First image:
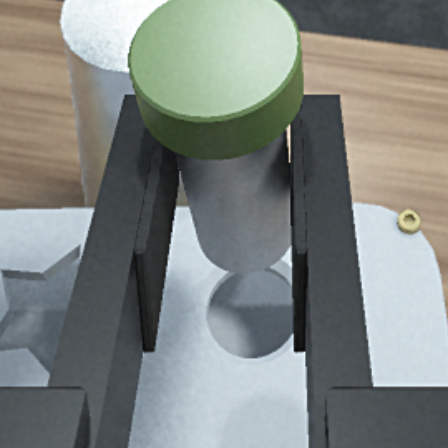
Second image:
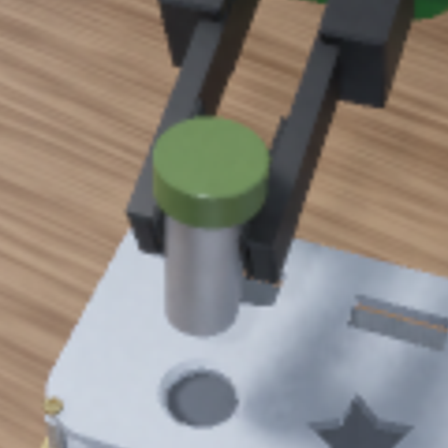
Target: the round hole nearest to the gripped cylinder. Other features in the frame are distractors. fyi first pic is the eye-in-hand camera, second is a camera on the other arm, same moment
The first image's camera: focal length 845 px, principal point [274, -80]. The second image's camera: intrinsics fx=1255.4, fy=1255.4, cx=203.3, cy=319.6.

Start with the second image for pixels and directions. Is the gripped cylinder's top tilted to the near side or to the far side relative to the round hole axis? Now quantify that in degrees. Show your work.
Tip at [201, 307]
50 mm back along its center line: [211, 162]
If it were straight, that would be at [204, 159]
The difference has a component of 2.4 px to the near side
At about 3.14 px/mm, that's 2.4 / 3.14 = 0.8 mm
Its top leans asin(0.8 / 50) = 1° that way, so its tip points to the far side
So: 1° to the near side

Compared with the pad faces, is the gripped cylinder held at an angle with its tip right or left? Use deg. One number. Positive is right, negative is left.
-4

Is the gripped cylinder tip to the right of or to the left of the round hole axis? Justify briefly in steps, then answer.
Tip at [201, 307], round hole at [202, 393]
Gap along the axis ≈ 35.1 mm
Pushed straight in, it lands at [199, 392]
Its miss has a component of 3.1 px left
Scale that way ≈ 3.7 px/mm
Offset = 3.1 / 3.7 = 0.8 mm
So: left

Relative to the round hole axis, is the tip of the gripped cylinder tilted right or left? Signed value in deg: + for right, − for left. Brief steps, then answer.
Tip at [201, 307]
50 mm back along its center line: [211, 162]
If it were straight, that would be at [204, 159]
The difference has a component of 6.4 px right
At about 4.58 px/mm, that's 6.4 / 4.58 = 1.4 mm
Its top leans asin(1.4 / 50) = 2° that way, so its tip points left
So: -2

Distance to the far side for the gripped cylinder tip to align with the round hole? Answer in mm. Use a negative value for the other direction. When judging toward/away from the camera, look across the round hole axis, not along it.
-0.3

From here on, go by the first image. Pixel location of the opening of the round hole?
[251, 305]

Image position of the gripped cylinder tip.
[246, 224]

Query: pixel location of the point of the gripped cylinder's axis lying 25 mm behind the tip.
[232, 150]

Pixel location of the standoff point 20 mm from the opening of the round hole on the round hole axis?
[246, 262]

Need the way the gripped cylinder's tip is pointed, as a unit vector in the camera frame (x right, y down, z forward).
[0.07, 0.74, 0.67]

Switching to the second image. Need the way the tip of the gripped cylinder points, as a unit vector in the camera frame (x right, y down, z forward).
[-0.05, 0.63, 0.78]

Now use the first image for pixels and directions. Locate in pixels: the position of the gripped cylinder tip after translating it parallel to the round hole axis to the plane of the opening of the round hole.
[256, 305]

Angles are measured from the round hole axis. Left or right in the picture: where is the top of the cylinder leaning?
Left

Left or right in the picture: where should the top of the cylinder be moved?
Right
